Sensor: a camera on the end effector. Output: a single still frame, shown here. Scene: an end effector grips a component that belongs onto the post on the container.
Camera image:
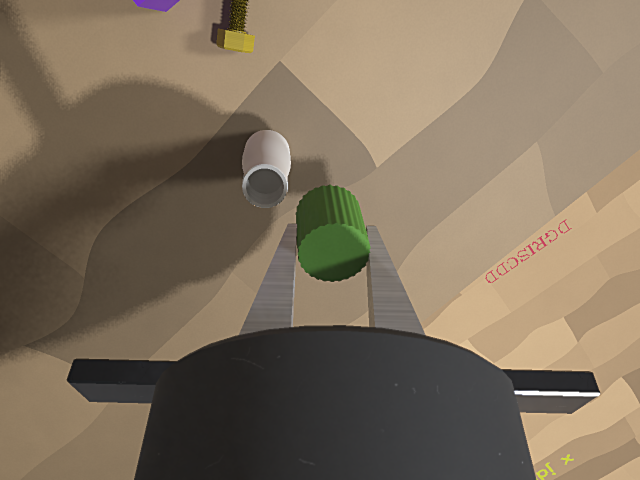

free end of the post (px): (264, 186)
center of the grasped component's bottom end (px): (328, 213)
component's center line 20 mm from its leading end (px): (333, 249)
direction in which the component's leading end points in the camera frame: [-0.06, -0.57, 0.82]
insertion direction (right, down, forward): [-0.08, -0.40, 0.91]
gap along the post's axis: 12.2 mm
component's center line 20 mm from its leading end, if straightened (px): (335, 237)
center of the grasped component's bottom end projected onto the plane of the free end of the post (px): (324, 201)

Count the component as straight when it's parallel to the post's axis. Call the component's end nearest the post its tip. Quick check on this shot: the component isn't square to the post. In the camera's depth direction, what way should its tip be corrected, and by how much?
Away from the camera, 11°

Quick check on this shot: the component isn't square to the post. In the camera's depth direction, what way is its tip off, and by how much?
Toward the camera, 11°

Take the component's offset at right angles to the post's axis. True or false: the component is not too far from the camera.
False

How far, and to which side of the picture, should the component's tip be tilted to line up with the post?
2° to the left
